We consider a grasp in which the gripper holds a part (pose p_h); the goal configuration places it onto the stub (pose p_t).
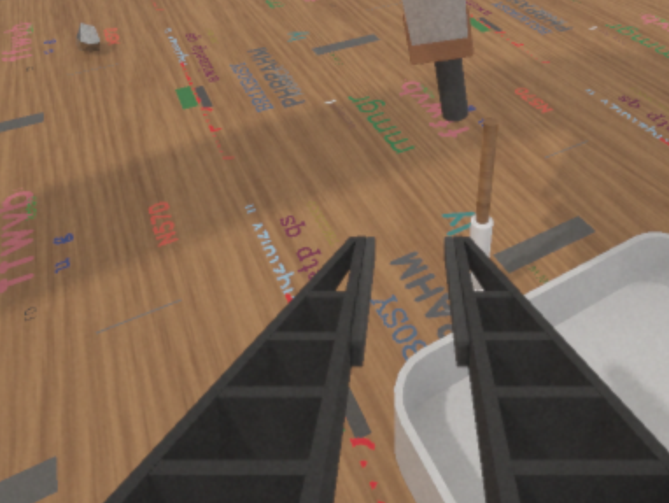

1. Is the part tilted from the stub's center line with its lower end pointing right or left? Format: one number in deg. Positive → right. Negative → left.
8.9
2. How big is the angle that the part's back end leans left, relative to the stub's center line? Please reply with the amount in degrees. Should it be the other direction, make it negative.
8.9
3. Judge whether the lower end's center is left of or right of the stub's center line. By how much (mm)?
left, 12.4 mm
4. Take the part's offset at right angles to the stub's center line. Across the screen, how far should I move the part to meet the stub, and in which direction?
12.4 mm to the right
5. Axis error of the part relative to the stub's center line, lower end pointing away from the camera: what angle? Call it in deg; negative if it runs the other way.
2.0
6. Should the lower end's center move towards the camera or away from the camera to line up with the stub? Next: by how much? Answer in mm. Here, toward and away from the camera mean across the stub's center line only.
towards, 0.9 mm
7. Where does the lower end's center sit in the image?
x=455, y=114
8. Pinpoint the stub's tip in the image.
x=491, y=121
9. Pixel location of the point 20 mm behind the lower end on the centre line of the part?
x=448, y=65
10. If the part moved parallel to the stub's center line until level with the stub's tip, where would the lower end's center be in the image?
x=455, y=117
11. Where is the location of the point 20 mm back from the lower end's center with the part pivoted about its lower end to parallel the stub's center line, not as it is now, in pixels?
x=458, y=64
